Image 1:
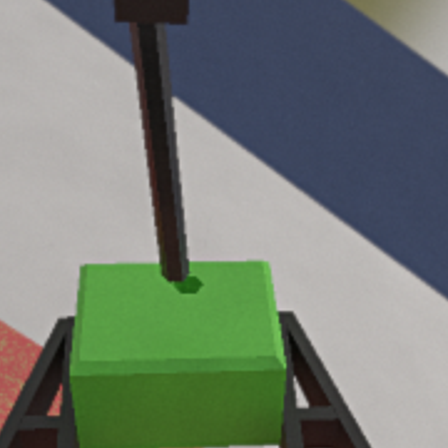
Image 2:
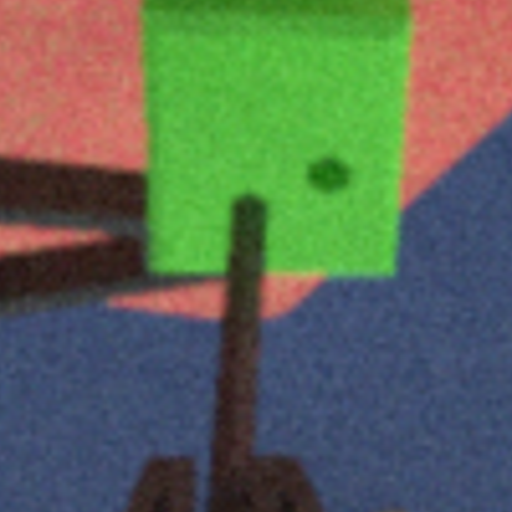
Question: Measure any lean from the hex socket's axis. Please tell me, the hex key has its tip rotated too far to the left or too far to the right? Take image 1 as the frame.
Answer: Too far to the right.
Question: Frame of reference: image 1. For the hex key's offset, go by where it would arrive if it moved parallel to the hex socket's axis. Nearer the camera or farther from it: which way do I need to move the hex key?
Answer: Farther from it.
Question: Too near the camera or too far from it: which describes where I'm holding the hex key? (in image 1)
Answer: Too near the camera.
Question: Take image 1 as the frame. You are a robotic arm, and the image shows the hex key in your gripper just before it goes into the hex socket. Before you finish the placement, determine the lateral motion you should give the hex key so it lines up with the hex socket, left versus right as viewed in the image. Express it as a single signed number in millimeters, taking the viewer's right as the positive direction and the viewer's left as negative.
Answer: +2 mm
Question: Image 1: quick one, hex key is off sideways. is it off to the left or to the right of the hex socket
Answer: to the left
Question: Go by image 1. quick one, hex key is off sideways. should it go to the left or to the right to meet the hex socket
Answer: to the right
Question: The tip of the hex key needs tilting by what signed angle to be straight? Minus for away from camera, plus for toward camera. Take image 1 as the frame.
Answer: +2°
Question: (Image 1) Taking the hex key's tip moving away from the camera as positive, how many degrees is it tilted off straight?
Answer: 2°
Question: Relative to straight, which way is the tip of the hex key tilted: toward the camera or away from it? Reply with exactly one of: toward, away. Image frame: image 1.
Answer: away
